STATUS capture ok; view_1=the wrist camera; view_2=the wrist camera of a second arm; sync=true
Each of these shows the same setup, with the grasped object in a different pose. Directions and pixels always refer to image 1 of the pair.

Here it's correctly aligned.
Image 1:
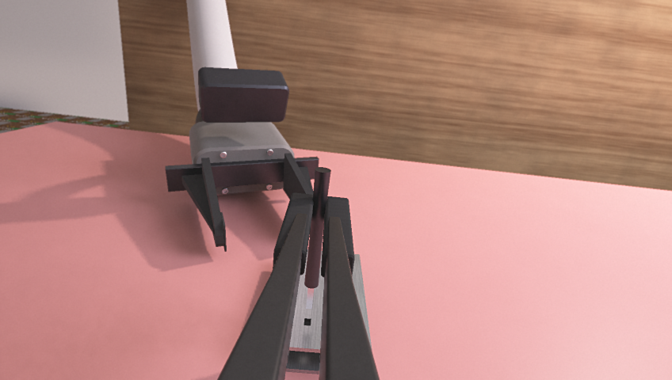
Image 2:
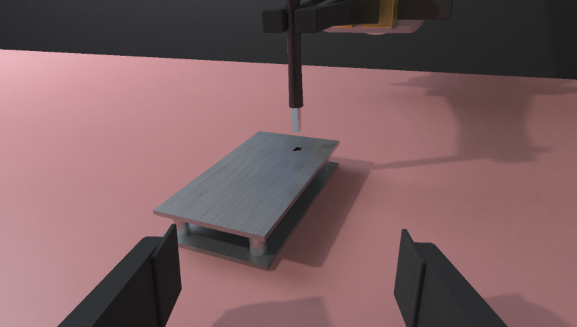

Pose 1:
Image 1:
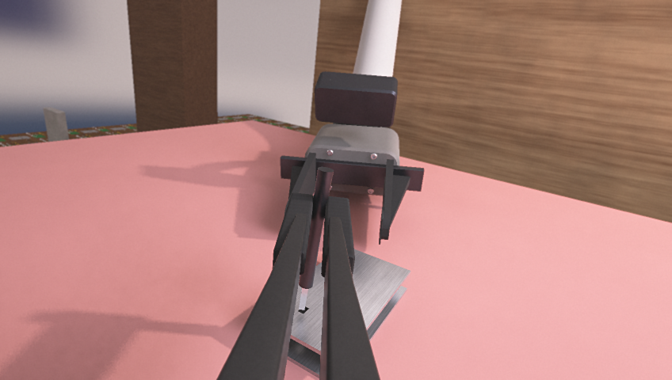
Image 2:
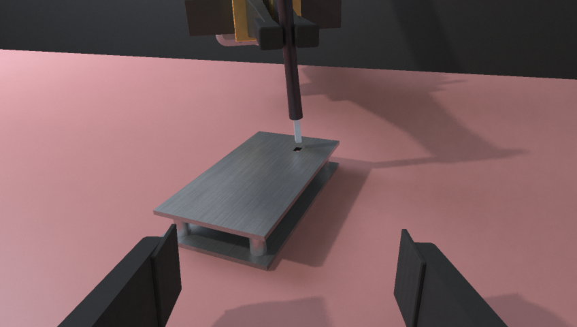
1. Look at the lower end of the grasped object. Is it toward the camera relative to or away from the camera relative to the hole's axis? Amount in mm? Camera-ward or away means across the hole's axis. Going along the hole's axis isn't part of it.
Toward, 1.8 mm
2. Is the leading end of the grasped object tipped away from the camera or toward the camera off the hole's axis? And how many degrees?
Toward, 2 degrees
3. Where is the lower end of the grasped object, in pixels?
[301, 306]
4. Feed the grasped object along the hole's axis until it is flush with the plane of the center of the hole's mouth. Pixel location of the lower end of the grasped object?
[301, 312]

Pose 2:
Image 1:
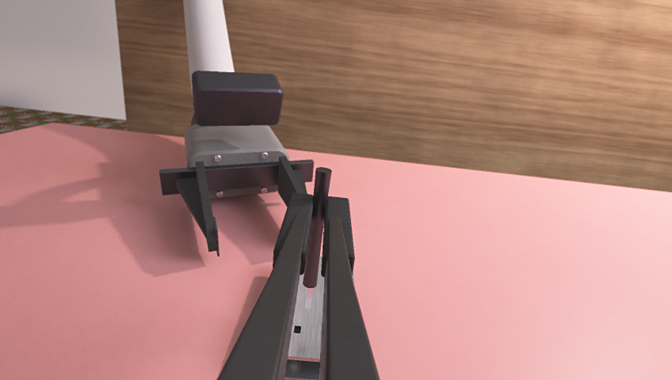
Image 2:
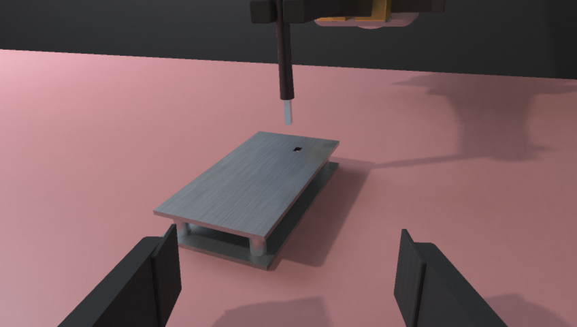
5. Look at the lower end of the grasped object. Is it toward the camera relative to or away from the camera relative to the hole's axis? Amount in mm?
Away, 1.1 mm
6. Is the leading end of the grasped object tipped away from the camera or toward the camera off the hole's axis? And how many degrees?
0 degrees
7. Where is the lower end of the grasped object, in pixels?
[307, 305]
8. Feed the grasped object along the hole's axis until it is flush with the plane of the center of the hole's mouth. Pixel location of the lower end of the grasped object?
[304, 328]

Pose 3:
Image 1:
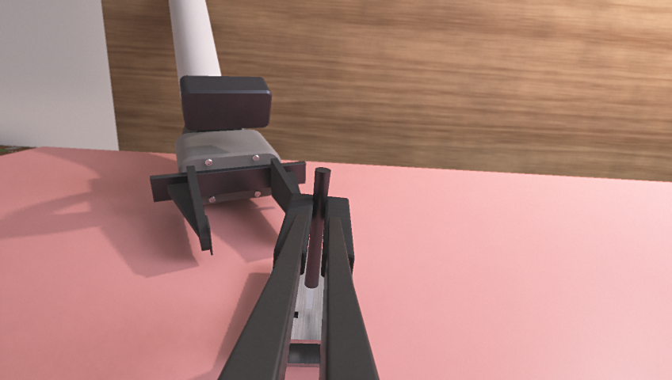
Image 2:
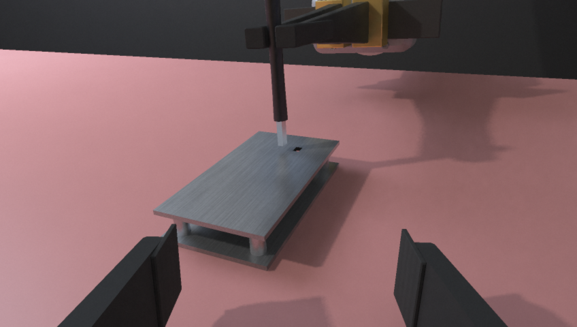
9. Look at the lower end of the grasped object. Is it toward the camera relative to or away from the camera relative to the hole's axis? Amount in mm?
Away, 2.3 mm
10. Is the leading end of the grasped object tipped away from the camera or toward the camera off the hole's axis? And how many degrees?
Away, 3 degrees
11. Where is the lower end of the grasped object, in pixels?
[309, 305]
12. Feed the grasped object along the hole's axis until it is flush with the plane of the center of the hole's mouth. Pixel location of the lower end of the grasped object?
[308, 311]

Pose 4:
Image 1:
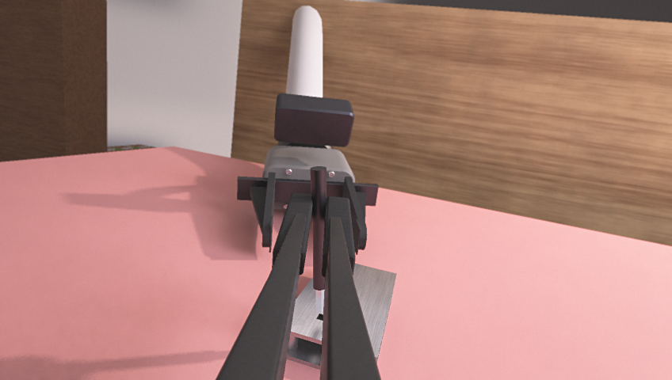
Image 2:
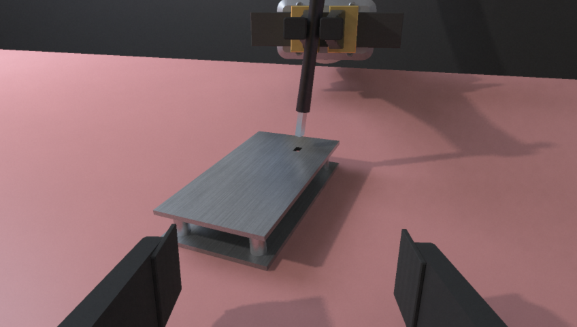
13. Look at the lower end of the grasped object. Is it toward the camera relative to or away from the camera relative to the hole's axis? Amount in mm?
Toward, 2.7 mm
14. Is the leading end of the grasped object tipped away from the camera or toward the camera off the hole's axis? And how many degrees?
Away, 4 degrees
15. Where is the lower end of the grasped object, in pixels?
[320, 309]
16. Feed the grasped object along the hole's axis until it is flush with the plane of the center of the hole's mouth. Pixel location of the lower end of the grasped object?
[319, 320]
